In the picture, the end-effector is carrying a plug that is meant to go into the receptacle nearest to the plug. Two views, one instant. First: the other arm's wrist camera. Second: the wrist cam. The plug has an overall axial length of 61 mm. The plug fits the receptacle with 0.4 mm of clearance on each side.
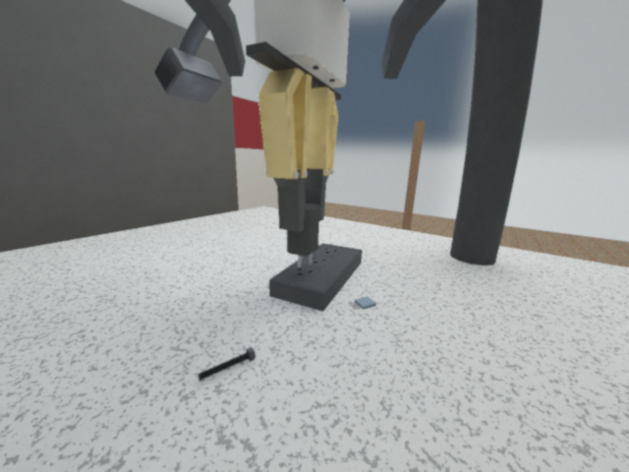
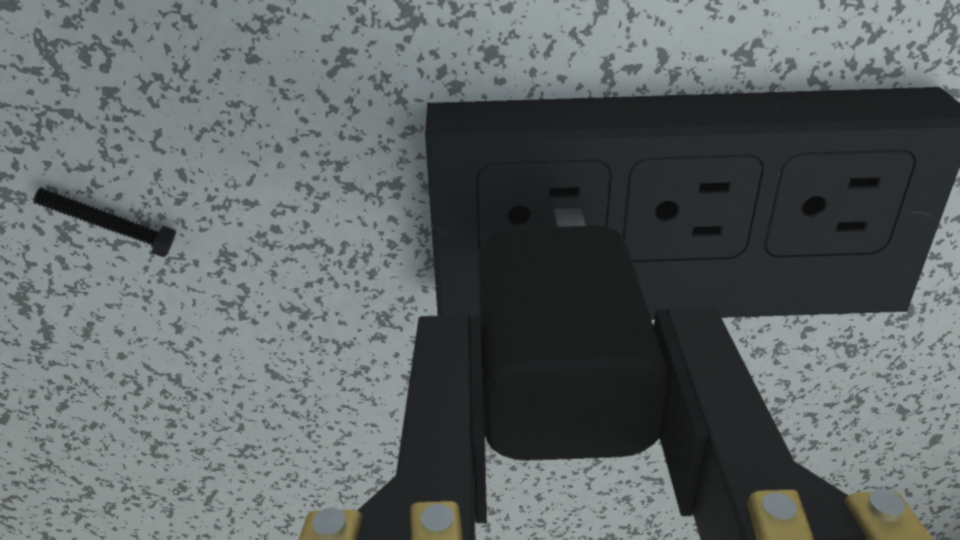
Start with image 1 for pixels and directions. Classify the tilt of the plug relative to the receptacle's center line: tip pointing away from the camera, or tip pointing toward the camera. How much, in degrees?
0°

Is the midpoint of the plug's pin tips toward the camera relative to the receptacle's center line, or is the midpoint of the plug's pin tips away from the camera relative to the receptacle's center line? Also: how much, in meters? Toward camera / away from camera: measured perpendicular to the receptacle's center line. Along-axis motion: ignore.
toward, 0.0002 m

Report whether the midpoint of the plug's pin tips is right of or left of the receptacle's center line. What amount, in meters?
right, 0.0001 m

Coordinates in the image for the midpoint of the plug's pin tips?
(302, 264)

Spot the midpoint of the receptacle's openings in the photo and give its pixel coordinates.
(302, 272)

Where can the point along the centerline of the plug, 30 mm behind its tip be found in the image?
(303, 236)

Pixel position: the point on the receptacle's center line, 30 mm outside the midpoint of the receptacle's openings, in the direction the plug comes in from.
(302, 244)

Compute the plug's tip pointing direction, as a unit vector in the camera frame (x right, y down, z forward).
[-0.03, 0.96, 0.28]

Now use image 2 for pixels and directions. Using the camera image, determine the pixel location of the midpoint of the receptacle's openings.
(542, 215)

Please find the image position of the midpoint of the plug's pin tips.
(545, 233)

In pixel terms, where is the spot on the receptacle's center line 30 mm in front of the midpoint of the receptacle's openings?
(554, 287)

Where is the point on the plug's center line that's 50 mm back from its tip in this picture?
(569, 375)

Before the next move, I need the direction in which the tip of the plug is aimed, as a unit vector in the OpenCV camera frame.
[-0.03, -0.58, 0.82]

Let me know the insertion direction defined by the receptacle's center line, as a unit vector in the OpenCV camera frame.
[-0.02, -0.58, 0.81]

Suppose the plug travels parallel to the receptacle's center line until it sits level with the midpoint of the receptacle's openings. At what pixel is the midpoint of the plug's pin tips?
(542, 216)

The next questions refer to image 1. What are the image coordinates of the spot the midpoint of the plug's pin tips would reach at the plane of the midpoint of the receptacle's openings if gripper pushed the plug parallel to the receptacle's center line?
(302, 272)

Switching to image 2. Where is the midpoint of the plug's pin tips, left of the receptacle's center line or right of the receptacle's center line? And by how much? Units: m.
left, 0.0002 m
